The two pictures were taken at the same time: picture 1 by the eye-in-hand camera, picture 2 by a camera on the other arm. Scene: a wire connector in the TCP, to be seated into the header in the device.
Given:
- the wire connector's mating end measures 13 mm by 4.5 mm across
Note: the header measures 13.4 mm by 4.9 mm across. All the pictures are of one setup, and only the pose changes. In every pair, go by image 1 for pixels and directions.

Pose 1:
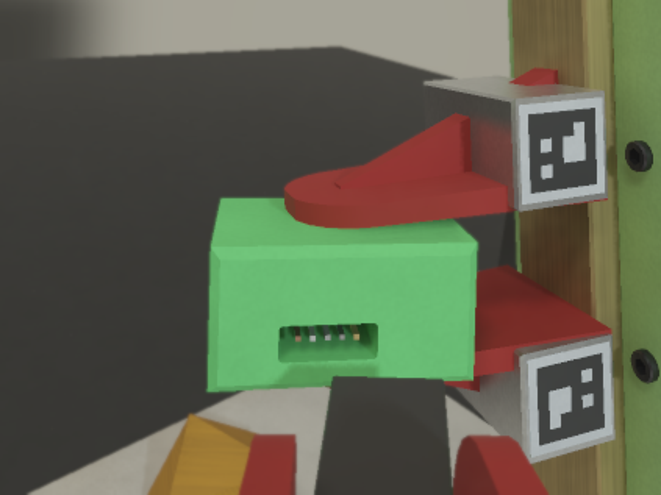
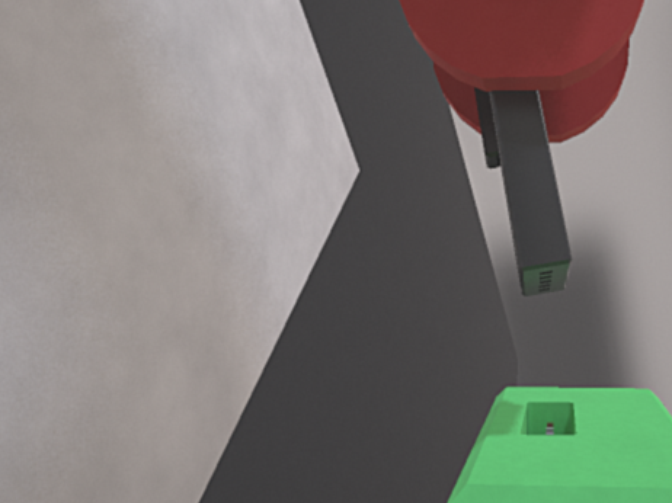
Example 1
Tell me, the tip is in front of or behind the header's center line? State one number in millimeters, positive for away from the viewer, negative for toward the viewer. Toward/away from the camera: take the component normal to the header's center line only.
1.8
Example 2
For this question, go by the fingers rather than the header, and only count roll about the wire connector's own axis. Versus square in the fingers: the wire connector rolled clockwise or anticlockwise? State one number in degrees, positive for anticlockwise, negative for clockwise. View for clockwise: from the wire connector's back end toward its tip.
4
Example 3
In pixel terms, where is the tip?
(388, 392)

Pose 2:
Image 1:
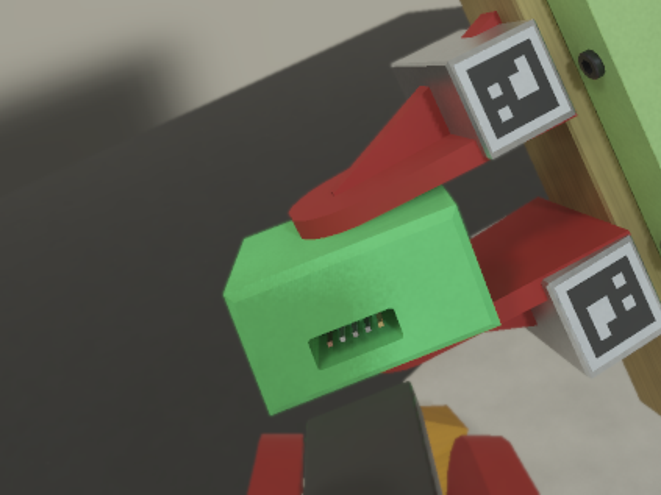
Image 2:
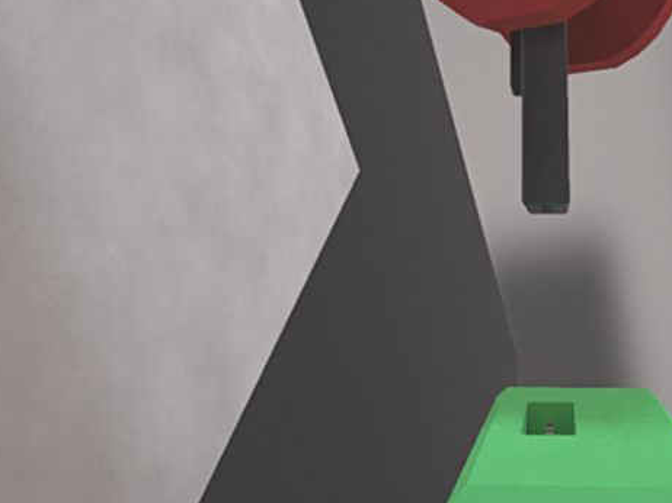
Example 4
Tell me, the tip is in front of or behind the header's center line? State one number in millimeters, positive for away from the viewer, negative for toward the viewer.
0.0
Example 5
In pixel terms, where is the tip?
(364, 416)

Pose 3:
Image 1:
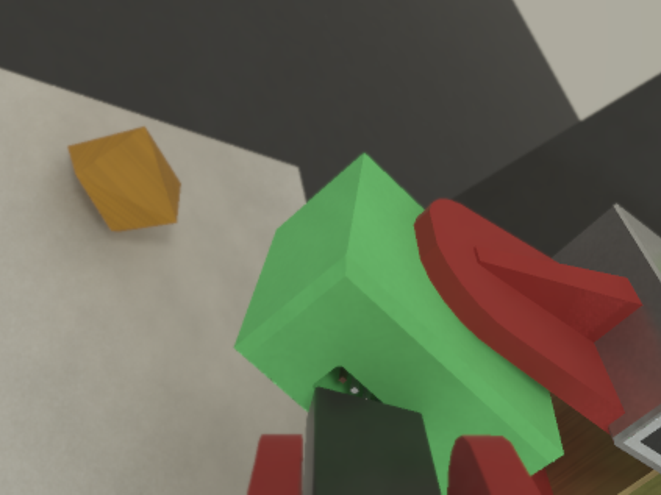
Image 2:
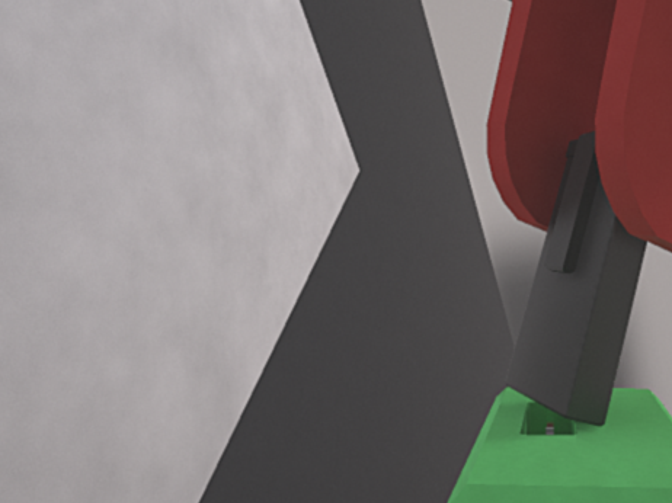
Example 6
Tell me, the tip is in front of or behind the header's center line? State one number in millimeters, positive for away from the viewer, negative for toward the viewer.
-0.2
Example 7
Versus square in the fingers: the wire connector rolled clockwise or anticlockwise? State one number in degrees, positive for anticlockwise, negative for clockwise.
-14
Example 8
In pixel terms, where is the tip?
(364, 416)

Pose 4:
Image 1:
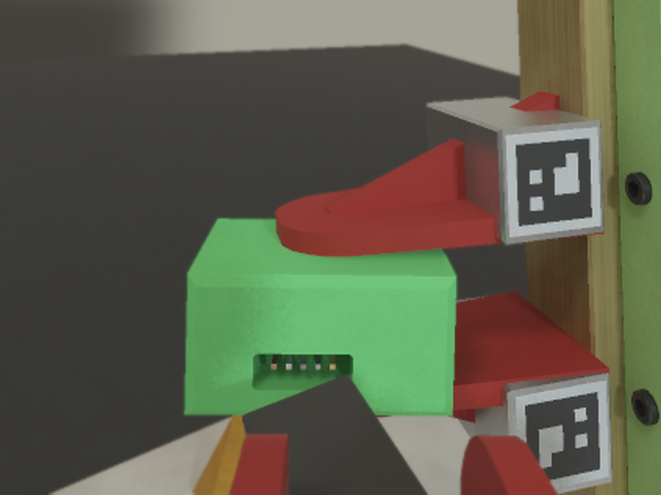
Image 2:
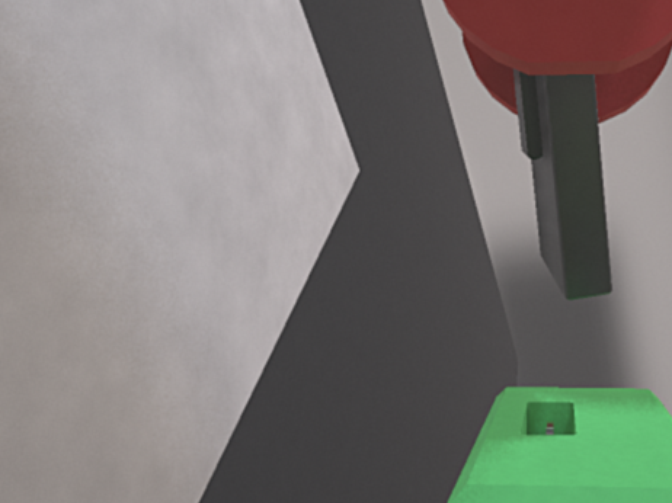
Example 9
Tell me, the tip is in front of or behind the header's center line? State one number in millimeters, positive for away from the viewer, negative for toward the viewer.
-2.6
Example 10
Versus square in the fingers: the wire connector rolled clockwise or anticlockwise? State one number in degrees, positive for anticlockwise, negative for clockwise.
10
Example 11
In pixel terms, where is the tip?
(298, 409)

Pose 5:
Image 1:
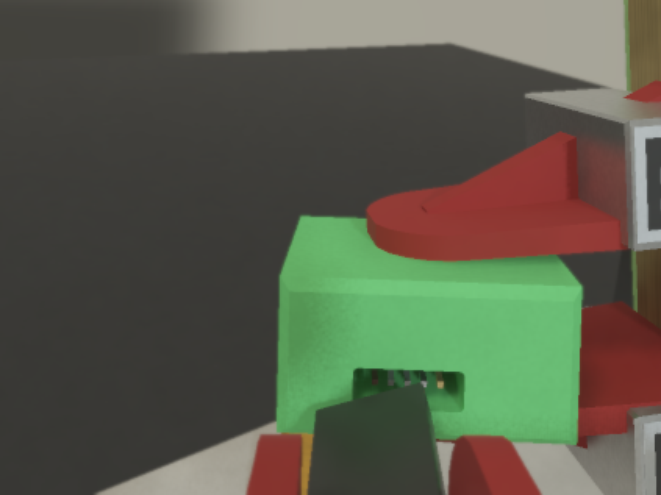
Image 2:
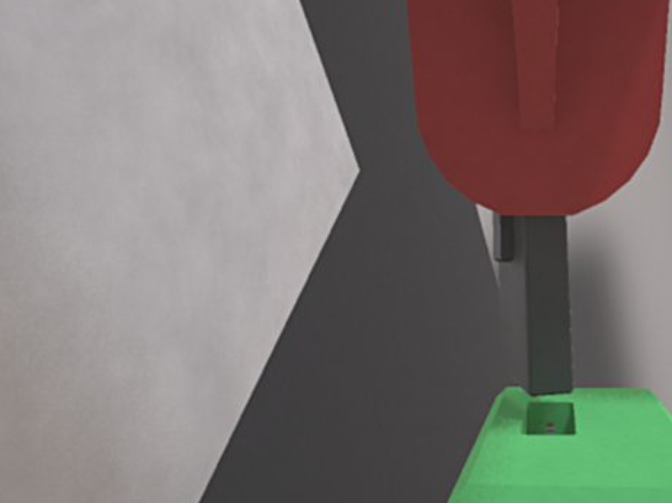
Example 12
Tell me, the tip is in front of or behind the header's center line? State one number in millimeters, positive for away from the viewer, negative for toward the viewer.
1.2
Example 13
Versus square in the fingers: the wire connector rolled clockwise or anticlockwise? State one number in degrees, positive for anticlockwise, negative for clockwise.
17
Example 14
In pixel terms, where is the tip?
(373, 412)

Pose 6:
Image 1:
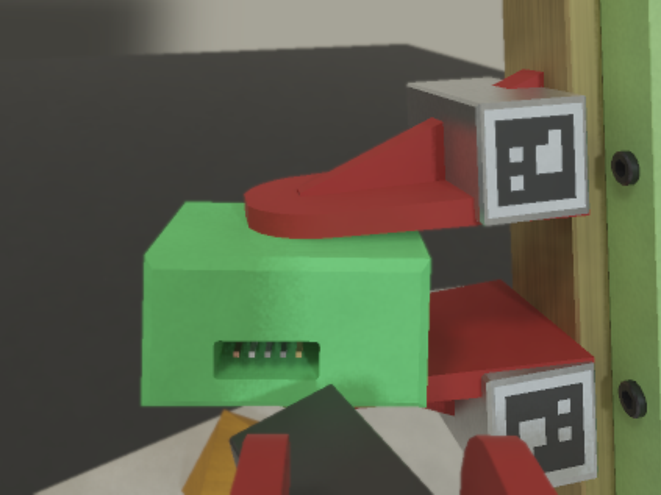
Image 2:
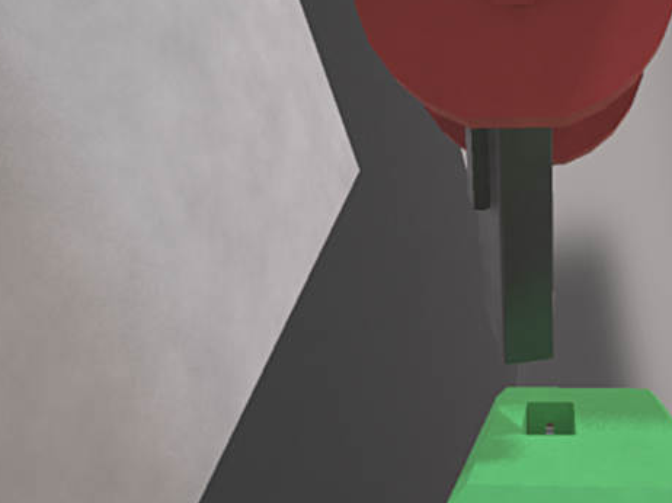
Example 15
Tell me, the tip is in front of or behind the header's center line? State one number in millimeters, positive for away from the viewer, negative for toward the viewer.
2.8
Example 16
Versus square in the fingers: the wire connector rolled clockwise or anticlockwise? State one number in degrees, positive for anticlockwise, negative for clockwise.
15
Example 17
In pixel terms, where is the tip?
(285, 425)
